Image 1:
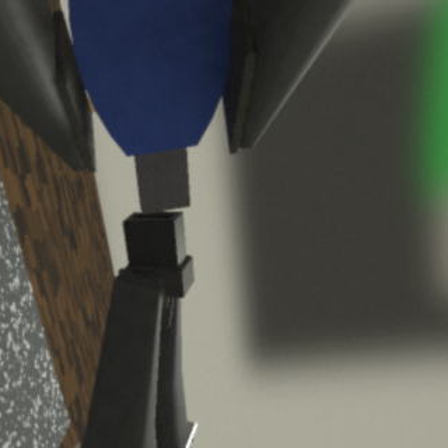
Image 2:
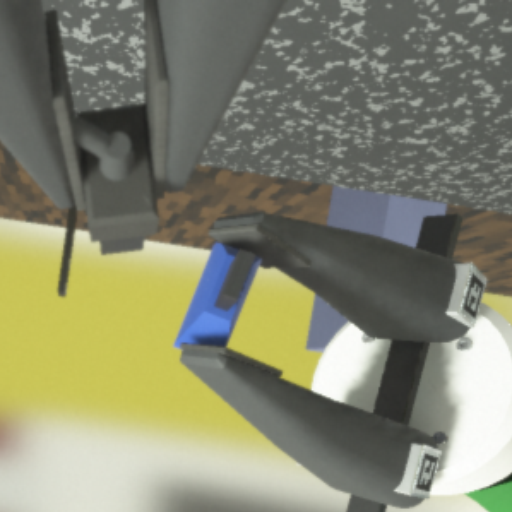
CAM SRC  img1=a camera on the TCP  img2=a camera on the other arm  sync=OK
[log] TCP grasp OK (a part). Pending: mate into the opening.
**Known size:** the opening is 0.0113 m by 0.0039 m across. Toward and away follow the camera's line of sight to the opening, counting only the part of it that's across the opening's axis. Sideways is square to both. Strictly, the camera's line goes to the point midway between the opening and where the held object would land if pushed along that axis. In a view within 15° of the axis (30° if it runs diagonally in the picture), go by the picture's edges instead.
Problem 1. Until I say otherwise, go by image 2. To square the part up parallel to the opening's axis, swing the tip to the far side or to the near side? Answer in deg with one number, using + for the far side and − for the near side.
0
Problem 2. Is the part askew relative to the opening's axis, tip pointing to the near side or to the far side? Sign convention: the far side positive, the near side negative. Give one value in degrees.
0
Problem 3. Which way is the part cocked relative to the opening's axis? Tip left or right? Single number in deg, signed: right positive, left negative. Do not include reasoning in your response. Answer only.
-1
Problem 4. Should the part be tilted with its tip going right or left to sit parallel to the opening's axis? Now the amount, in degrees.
right, 1°
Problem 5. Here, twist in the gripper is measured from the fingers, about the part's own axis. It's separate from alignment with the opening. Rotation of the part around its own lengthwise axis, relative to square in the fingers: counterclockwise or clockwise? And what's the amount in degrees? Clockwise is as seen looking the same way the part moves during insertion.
counterclockwise, 7°
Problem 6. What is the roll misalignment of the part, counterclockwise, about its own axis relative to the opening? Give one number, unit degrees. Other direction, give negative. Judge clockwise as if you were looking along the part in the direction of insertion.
28
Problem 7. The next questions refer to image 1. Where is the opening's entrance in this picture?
[152, 215]
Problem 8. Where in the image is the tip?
[165, 208]
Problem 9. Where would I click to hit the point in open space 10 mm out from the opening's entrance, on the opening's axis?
[148, 180]
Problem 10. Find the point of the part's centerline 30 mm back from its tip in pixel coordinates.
[151, 55]
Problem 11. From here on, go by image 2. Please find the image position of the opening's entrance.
[117, 214]
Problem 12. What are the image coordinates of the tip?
[239, 274]
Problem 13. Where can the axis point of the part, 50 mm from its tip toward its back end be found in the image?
[208, 314]
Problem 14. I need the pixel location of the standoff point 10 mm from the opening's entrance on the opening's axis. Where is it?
[118, 229]
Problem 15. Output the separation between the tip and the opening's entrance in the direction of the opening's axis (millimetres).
9.4 mm
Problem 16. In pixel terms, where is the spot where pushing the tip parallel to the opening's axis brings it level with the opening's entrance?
[249, 263]
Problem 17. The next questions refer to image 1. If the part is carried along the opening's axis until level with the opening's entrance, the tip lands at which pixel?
[168, 247]
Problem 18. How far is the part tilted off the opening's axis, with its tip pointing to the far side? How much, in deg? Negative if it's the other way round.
1
